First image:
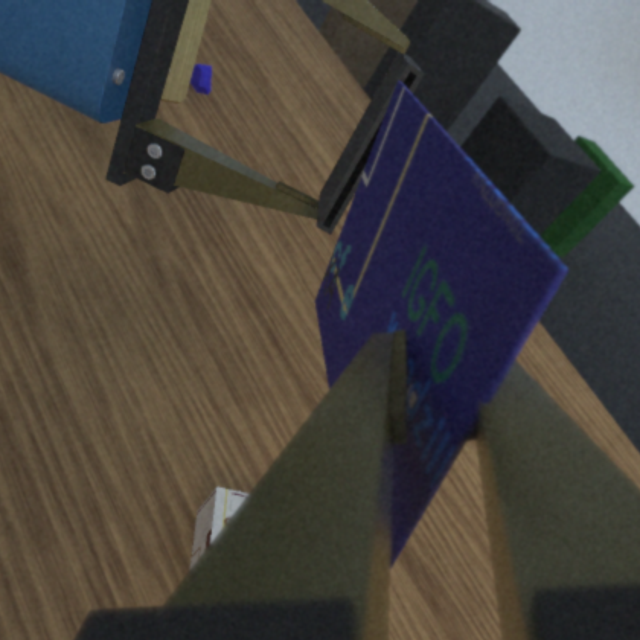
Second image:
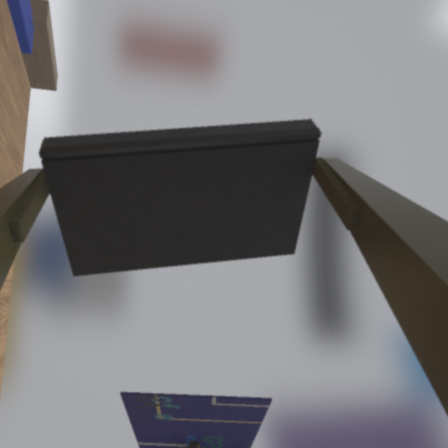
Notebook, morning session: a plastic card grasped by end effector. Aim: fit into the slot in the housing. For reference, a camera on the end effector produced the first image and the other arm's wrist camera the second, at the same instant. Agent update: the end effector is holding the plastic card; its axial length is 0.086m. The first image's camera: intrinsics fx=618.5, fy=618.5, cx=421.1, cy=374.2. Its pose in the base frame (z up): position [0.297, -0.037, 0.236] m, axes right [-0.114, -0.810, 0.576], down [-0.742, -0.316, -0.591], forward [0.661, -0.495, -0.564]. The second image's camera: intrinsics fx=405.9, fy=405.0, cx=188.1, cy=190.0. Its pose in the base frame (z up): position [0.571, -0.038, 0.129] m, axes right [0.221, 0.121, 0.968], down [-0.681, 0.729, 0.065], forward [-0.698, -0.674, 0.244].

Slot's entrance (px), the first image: (367, 154)
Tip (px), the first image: (354, 201)
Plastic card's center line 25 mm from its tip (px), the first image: (370, 247)
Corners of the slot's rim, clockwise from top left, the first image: (410, 70), (417, 75), (328, 228), (322, 225)
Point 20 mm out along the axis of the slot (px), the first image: (369, 171)
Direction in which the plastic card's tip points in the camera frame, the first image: [-0.22, -0.58, 0.78]
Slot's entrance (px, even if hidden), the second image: (185, 257)
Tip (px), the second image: (195, 395)
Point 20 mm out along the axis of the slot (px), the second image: (186, 302)
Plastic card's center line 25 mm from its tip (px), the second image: (195, 416)
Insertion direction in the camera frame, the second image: [-0.01, -0.79, -0.62]
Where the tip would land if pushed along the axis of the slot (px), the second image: (196, 275)
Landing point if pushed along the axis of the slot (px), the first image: (351, 137)

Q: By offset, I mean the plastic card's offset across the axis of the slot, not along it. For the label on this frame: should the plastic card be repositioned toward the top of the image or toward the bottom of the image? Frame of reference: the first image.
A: Bottom

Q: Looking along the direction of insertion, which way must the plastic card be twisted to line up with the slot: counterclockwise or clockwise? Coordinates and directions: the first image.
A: clockwise

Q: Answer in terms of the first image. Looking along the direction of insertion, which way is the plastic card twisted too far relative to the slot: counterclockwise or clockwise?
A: counterclockwise

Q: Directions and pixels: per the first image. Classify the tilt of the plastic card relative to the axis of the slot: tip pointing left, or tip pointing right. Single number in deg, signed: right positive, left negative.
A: -6

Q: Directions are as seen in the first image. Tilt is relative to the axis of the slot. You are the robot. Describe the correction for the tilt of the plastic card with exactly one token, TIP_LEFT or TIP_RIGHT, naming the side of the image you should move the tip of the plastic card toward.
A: TIP_RIGHT

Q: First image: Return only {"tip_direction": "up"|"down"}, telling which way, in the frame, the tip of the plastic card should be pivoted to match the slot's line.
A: {"tip_direction": "down"}

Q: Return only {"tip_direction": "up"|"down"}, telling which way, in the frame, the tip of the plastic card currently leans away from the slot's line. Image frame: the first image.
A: {"tip_direction": "up"}

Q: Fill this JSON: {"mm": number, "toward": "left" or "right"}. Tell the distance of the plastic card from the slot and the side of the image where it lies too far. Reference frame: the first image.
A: {"mm": 4.6, "toward": "left"}

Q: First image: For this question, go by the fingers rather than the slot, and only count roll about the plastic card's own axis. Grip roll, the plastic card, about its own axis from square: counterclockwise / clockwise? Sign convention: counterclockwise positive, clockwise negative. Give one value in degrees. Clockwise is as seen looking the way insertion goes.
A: -27
